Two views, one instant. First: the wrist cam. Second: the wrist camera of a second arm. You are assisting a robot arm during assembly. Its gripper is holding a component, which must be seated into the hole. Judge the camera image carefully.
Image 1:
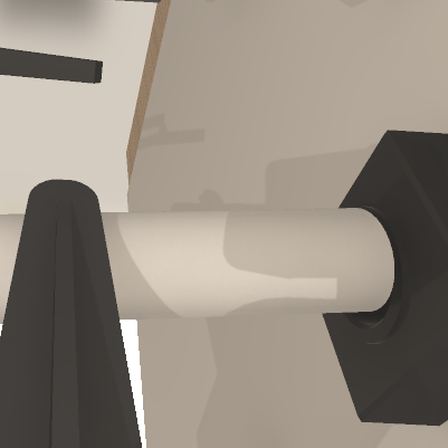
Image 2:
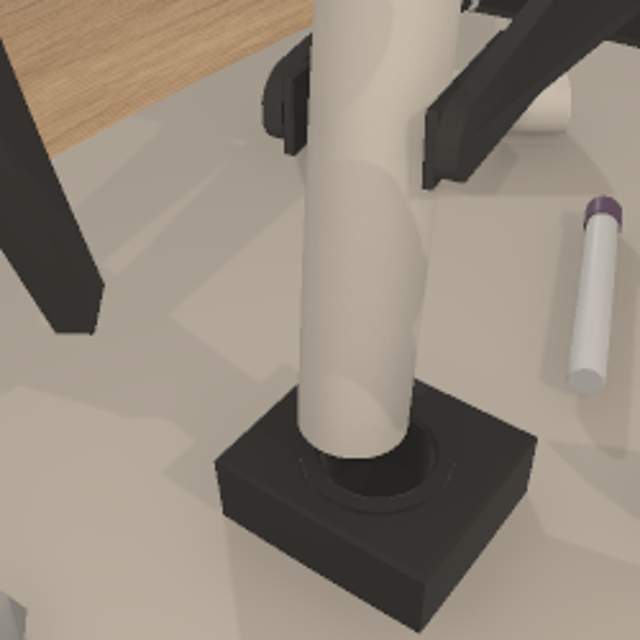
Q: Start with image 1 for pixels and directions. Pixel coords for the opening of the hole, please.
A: (359, 273)
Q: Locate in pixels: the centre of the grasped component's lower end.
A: (359, 258)
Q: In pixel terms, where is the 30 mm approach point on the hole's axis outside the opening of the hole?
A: (244, 266)
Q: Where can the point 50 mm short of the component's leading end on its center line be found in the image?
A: (161, 264)
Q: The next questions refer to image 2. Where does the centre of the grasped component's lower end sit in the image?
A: (352, 419)
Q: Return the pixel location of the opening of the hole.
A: (377, 450)
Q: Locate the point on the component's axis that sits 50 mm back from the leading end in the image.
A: (368, 229)
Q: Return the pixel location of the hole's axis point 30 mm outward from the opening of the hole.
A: (380, 353)
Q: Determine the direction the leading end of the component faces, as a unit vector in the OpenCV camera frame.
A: [-0.08, 0.80, 0.60]
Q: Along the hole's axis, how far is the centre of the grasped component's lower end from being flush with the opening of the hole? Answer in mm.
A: 4 mm
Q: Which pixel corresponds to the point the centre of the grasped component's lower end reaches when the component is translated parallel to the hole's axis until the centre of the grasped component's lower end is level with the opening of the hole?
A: (352, 431)
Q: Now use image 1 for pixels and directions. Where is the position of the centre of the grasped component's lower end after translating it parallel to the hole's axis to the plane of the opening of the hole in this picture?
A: (375, 259)
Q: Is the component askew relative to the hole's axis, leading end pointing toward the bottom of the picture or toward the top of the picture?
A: Up
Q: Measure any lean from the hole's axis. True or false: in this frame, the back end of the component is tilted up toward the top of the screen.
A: False
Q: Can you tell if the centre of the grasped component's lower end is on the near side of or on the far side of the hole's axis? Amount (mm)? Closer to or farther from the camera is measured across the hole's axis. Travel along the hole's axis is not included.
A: Near side, 7 mm
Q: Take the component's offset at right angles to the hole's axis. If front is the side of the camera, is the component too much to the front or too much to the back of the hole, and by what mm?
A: Too much to the front, 7 mm.
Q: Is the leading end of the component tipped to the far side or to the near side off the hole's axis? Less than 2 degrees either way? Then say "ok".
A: Far side
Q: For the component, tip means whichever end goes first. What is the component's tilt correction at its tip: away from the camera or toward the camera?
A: The tip needs 2.9° toward the camera.
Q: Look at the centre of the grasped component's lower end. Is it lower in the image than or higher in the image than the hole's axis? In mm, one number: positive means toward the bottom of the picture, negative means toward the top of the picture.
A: -4
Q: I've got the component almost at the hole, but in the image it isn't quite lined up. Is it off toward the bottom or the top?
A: top
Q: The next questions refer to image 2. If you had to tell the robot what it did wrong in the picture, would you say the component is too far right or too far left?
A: I'd say it's too far left.
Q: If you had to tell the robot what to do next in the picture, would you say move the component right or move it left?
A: I'd say move it right.
